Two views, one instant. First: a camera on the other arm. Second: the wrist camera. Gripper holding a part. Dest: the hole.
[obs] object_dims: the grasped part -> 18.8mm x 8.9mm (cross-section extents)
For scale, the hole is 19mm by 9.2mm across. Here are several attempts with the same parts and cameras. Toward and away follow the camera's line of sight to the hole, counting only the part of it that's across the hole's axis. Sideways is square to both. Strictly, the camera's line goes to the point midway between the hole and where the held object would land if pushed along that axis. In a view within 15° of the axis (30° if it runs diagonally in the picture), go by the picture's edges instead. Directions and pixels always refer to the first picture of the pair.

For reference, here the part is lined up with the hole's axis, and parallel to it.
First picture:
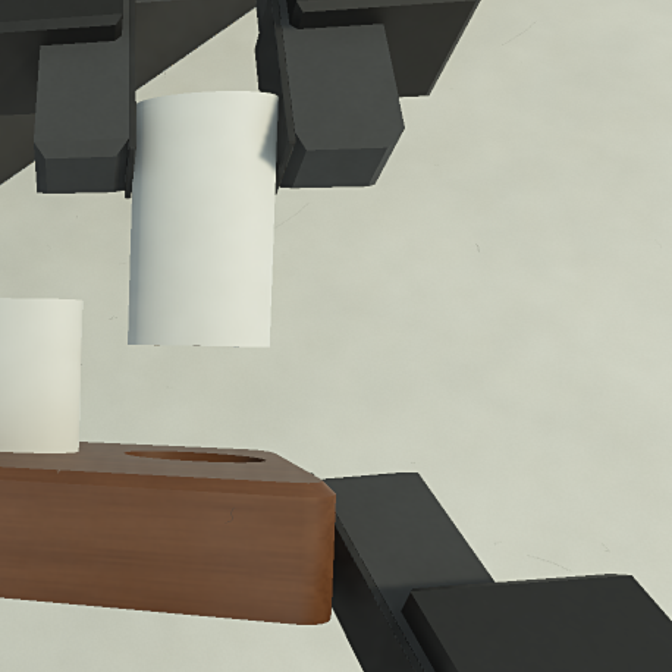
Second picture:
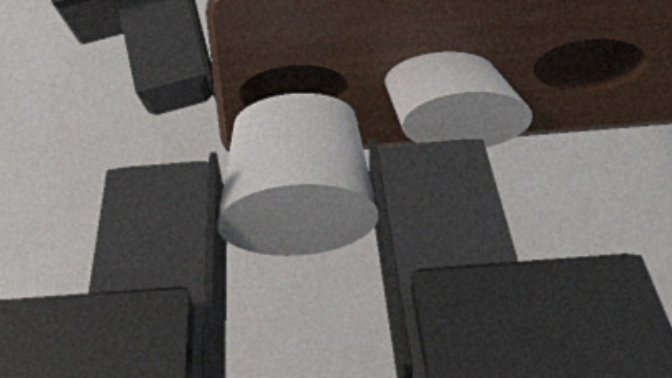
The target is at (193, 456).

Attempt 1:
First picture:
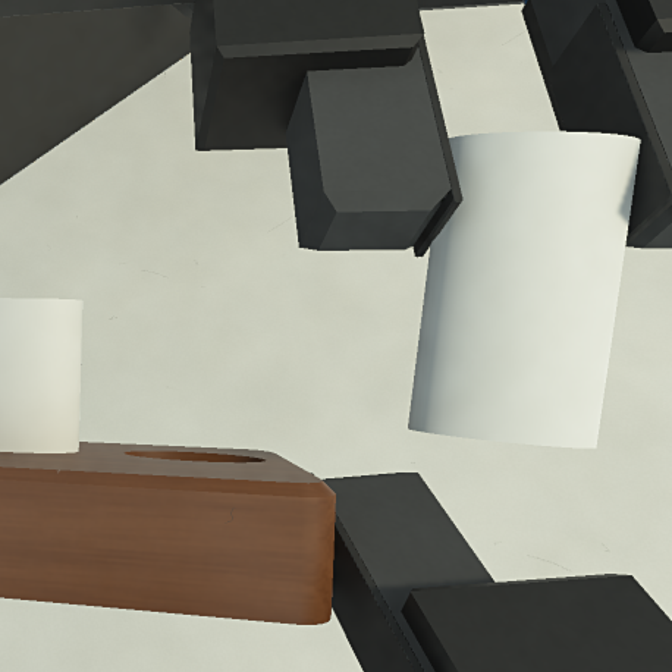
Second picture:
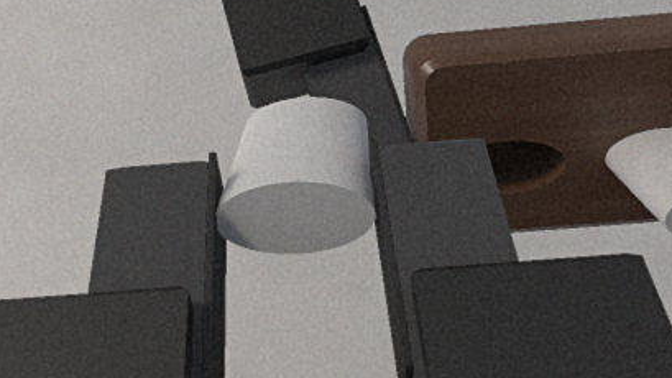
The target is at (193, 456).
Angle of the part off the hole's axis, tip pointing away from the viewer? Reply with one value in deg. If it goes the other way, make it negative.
1

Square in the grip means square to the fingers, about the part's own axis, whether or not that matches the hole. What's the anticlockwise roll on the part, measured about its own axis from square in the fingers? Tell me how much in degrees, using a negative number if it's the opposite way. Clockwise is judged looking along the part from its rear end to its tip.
0

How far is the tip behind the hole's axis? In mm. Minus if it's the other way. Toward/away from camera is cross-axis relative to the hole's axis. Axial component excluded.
-2.6

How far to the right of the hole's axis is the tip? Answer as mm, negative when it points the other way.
33.9

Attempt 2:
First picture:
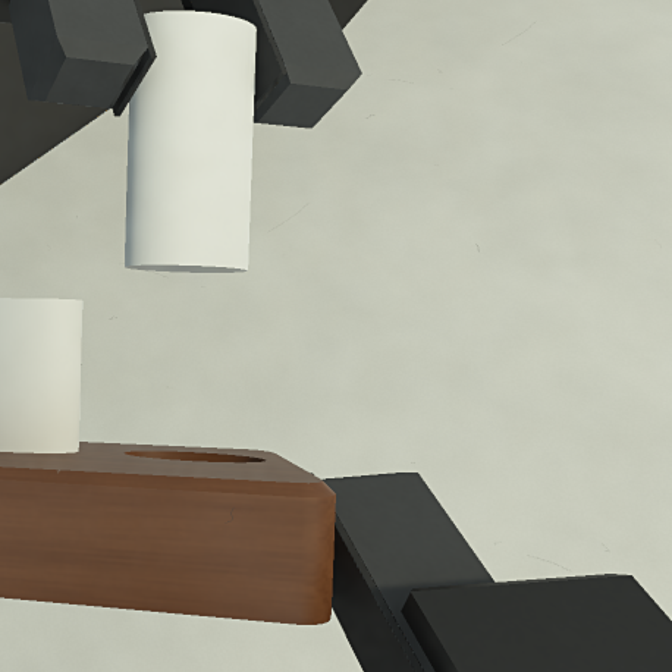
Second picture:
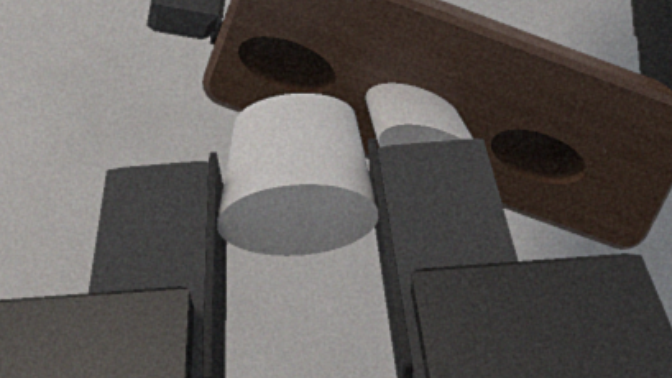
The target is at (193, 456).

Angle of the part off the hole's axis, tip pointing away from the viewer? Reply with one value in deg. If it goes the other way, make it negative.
0

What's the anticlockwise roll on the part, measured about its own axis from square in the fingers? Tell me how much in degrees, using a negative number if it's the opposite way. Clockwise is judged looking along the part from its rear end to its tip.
0

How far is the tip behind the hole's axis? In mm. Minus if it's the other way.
0.8

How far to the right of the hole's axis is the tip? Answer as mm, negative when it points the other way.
-1.7

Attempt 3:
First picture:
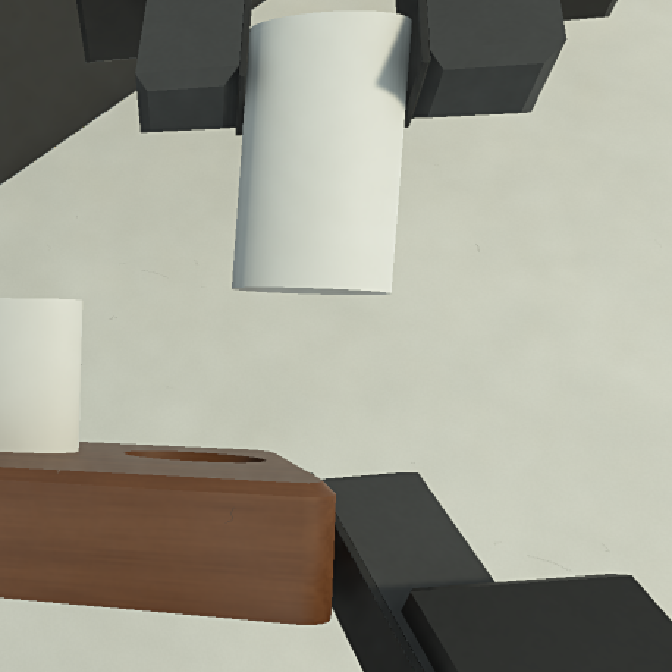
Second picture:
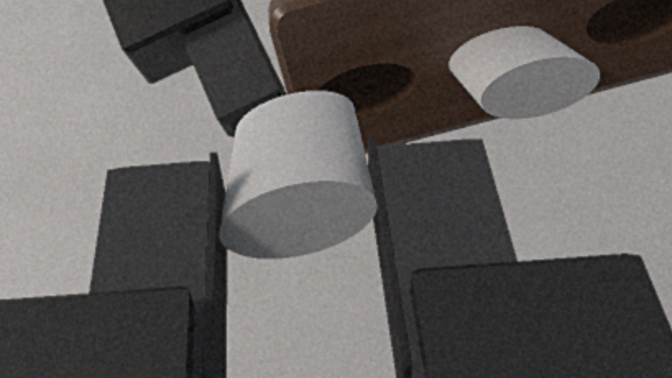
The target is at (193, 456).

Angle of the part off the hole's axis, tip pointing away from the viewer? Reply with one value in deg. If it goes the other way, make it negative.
-1

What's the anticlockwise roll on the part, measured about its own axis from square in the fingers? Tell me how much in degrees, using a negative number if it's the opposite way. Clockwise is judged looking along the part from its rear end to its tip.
10

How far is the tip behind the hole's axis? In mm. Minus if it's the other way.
-2.8

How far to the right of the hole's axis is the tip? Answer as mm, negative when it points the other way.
13.5

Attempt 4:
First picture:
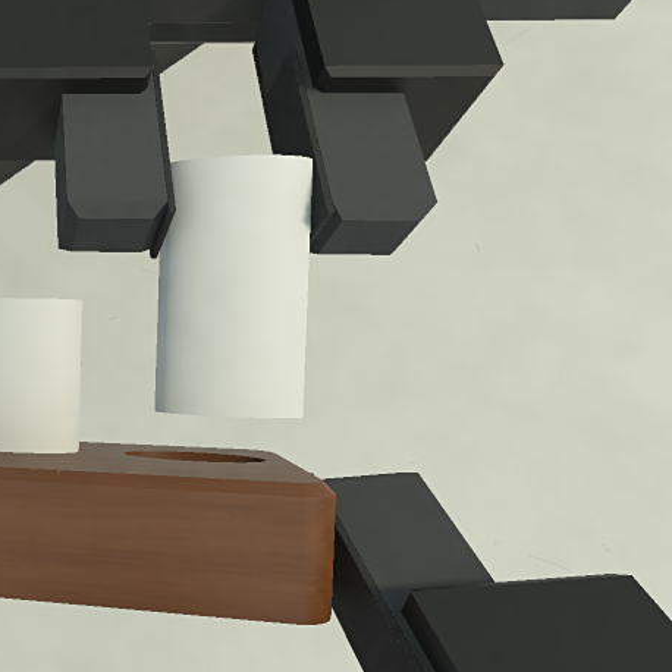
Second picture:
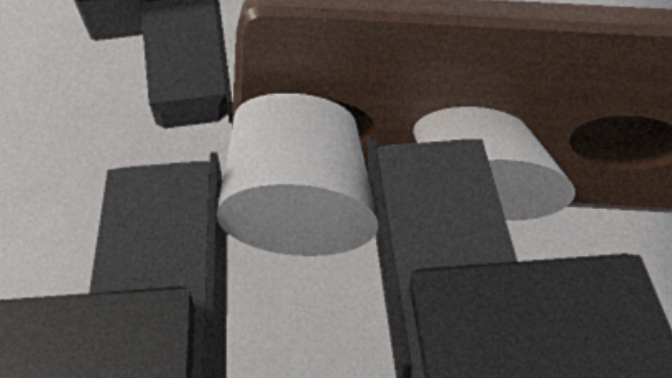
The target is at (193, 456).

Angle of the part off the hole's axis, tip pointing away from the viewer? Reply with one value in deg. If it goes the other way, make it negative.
0

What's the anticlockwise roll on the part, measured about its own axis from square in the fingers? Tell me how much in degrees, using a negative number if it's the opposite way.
-10

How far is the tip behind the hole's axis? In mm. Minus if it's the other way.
-2.2

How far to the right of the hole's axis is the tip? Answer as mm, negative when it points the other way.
4.1

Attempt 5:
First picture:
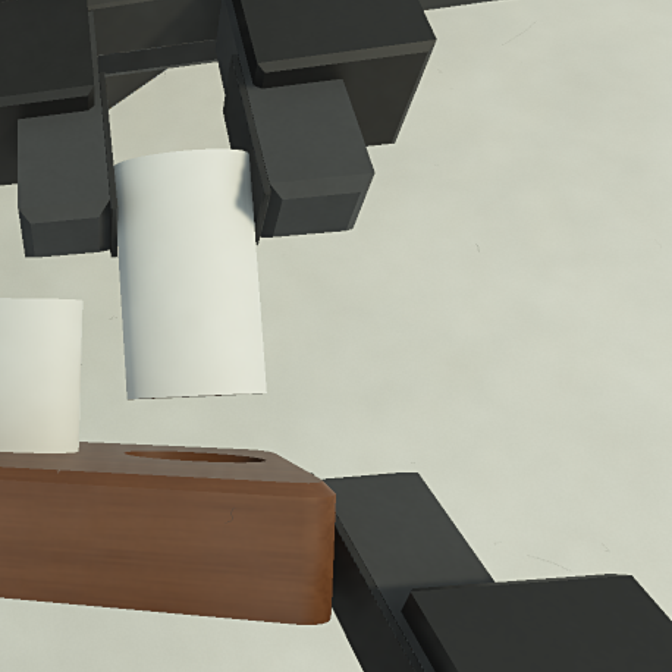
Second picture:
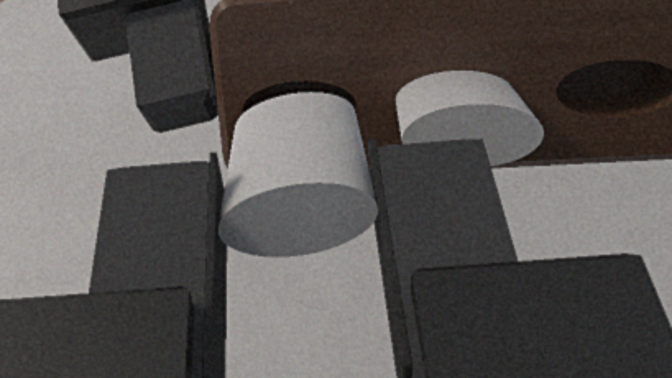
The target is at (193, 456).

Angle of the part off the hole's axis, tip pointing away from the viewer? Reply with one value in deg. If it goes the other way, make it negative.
-4

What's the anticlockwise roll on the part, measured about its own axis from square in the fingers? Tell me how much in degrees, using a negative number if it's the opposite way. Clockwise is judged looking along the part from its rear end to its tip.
5

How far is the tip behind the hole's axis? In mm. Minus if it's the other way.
-0.1

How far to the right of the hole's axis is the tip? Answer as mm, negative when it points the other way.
0.0
